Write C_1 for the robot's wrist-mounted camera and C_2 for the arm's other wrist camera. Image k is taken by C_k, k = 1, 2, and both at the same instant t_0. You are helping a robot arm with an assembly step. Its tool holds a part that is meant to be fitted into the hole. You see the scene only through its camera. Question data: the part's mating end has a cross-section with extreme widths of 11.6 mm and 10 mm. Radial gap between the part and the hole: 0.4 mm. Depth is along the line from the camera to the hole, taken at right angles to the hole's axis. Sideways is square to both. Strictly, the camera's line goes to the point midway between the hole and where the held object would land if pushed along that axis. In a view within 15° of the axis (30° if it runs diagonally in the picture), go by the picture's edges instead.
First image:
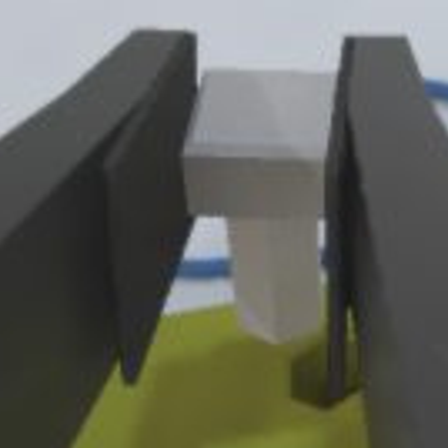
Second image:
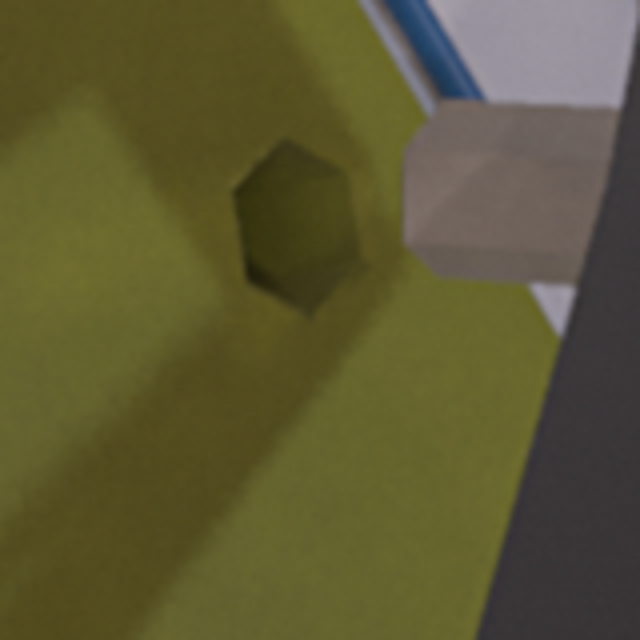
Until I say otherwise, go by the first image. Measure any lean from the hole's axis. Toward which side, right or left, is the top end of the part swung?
right
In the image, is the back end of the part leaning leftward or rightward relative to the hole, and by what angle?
Rightward, 21°
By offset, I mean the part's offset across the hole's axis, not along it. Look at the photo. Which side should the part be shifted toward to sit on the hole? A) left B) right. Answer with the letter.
B
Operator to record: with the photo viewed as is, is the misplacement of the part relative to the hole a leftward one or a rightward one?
Leftward
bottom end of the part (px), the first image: (280, 314)
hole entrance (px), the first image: (327, 369)
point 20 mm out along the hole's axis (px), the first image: (265, 278)
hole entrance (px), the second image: (304, 224)
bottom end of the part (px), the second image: (435, 187)
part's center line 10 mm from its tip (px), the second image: (577, 196)
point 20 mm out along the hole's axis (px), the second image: (520, 182)
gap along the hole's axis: 13.3 mm
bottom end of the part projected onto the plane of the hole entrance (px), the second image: (295, 215)
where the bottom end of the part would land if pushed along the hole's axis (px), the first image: (320, 372)
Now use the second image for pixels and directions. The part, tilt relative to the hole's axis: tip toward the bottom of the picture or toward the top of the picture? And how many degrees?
13° up
